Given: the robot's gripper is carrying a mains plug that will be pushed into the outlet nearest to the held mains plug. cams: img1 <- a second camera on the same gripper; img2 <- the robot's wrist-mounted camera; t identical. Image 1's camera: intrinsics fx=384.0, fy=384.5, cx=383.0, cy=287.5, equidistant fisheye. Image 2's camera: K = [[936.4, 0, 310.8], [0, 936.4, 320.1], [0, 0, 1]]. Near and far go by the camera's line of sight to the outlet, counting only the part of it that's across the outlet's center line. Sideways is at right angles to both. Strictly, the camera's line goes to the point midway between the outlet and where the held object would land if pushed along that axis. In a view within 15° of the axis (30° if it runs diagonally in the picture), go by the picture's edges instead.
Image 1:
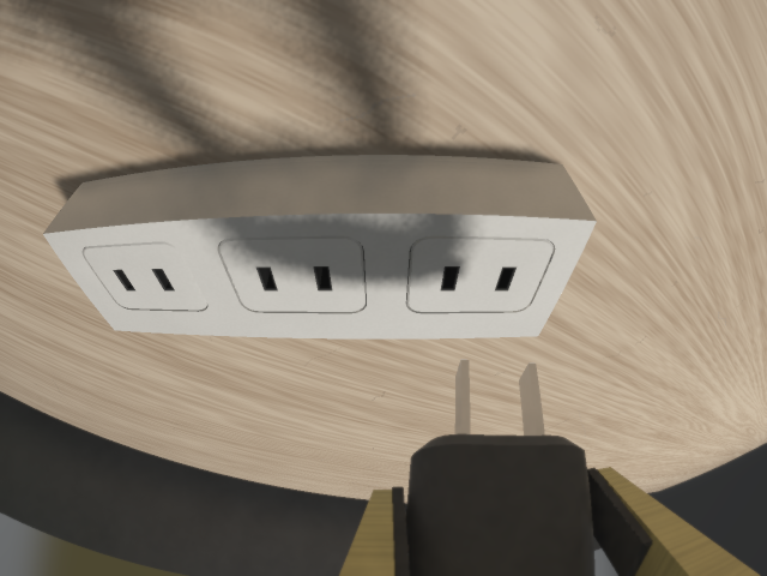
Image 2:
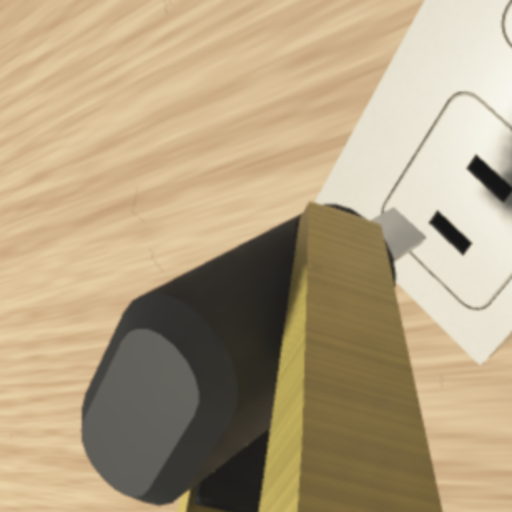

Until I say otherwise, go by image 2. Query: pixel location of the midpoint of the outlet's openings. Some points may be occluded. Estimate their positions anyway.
(469, 206)
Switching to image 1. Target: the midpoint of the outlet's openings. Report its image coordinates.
(478, 279)
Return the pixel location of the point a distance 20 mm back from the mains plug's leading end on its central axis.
(500, 473)
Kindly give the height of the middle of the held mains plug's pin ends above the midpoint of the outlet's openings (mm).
22.1
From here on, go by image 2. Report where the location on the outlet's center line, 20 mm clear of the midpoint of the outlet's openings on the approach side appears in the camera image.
(396, 251)
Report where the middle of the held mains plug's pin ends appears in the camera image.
(386, 255)
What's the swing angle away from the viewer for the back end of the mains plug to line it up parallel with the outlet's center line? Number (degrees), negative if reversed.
6
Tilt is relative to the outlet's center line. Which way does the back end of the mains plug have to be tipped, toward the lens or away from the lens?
Away from the lens
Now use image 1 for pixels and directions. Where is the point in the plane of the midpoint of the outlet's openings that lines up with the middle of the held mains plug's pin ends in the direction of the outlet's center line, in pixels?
(478, 279)
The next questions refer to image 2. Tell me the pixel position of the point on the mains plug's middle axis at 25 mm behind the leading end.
(284, 321)
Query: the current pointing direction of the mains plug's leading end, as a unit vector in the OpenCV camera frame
[0.56, -0.38, 0.73]
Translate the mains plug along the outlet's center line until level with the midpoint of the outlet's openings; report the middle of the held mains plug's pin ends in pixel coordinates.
(468, 205)
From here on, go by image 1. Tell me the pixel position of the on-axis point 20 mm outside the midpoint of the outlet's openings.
(493, 359)
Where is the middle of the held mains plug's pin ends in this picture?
(494, 369)
